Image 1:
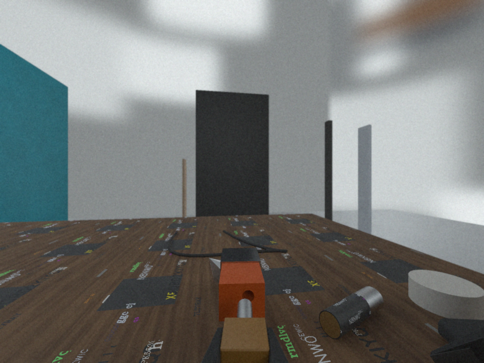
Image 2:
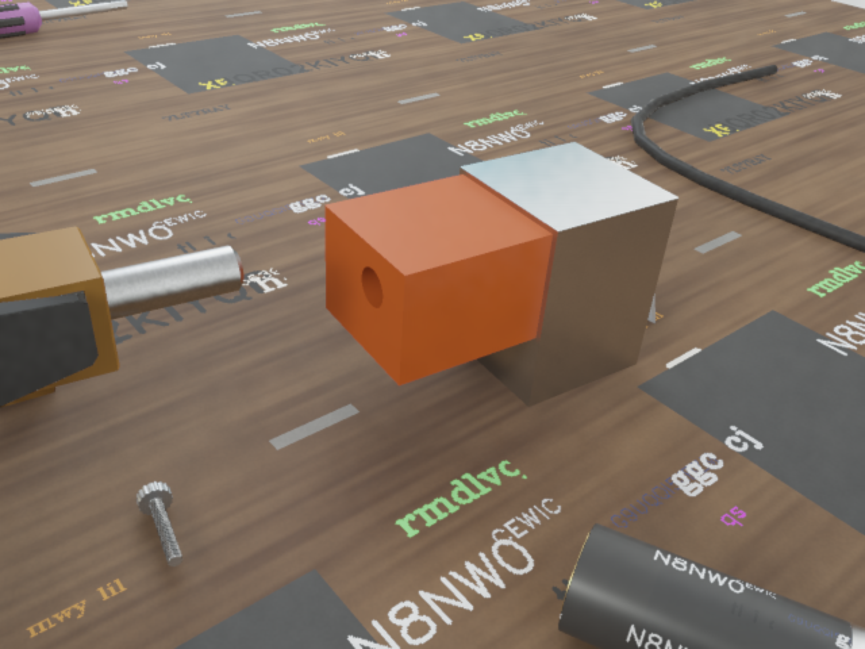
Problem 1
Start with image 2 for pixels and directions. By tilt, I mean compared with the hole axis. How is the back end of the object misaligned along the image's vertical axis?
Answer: Tilted up
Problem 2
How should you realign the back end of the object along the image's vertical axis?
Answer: Tilt it down
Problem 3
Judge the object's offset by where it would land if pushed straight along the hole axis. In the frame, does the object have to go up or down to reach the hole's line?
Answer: It has to go down in the frame.
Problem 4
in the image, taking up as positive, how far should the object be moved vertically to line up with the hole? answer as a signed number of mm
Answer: -11 mm
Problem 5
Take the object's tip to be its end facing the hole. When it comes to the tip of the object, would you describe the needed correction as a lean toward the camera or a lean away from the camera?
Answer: Away
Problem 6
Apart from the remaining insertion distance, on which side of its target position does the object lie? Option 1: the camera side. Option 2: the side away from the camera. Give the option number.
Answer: 1
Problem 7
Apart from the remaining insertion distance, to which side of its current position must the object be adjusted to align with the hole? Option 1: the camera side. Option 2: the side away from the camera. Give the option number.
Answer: 2
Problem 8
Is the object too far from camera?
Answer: No
